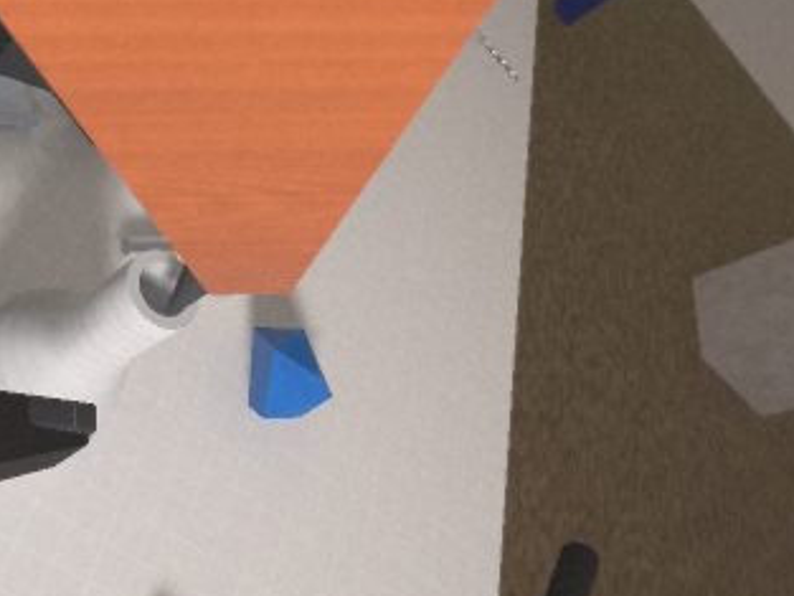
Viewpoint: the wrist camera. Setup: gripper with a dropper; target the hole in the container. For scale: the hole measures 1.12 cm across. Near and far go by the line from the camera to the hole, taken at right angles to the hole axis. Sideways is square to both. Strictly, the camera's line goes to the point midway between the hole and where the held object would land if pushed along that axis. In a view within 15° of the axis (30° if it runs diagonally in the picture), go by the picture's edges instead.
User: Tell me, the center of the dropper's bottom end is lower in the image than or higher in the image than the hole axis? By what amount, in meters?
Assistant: 0.0041 m lower
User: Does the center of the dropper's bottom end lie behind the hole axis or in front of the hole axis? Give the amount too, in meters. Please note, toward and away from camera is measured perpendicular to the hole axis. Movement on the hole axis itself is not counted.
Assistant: 0.0020 m in front
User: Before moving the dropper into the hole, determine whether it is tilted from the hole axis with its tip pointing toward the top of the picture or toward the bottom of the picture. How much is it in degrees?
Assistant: 13.3° down
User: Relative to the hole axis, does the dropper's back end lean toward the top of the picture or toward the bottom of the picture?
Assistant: up
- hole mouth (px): (164,289)
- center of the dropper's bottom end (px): (171,310)
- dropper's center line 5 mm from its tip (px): (183,295)
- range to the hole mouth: 16.4 cm
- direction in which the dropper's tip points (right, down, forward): [-0.54, 0.59, 0.60]
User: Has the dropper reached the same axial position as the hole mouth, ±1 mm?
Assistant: yes
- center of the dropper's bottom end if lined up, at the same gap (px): (165,288)
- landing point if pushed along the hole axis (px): (169,311)
